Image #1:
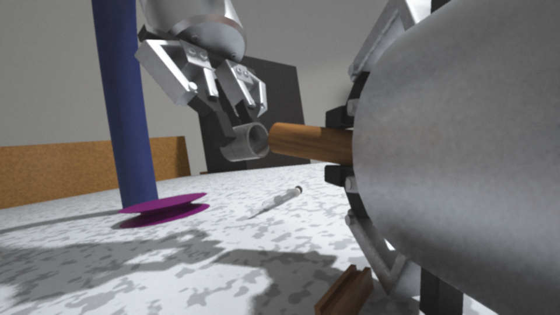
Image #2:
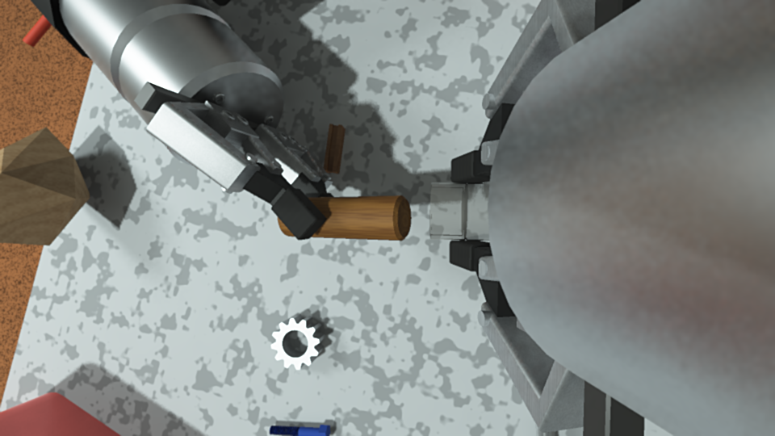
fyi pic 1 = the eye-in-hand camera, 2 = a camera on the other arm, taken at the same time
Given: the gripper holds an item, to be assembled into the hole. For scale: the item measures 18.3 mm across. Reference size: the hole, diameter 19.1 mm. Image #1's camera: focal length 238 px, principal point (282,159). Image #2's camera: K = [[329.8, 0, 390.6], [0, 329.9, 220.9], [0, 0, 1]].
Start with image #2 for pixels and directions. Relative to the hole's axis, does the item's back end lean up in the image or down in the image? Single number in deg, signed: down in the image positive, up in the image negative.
1
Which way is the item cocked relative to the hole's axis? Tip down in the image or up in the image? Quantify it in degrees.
up, 1°
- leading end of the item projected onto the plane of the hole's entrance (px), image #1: (262,139)
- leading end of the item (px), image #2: (404,218)
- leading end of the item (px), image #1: (275,137)
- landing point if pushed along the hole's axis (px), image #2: (430,218)
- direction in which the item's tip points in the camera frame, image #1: [-0.83, -0.16, 0.53]
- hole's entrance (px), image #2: (431,211)
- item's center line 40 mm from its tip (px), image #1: (339,146)
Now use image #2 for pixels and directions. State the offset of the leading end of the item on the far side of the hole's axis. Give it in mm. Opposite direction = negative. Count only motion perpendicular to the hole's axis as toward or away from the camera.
0
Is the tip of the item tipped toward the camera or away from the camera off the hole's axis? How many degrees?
toward, 15°
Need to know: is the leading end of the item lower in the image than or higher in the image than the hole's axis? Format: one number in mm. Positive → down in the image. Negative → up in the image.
3
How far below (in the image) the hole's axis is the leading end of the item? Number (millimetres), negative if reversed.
3
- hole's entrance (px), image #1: (259,140)
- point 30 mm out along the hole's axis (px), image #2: (357,210)
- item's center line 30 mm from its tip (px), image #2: (340,217)
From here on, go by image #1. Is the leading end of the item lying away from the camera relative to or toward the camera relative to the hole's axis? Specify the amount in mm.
away, 3 mm
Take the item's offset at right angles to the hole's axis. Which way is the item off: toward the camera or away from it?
Away from the camera, 3 mm.
